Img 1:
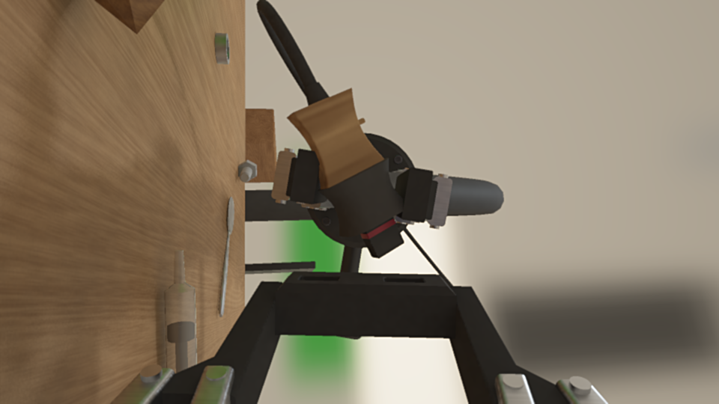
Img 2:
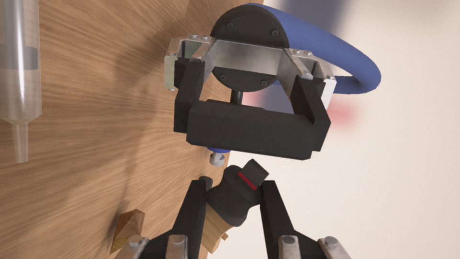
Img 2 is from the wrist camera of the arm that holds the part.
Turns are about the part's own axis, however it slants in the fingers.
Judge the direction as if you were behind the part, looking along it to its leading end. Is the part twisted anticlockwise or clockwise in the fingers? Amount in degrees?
Anticlockwise, 29°

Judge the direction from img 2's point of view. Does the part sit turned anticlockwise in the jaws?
No
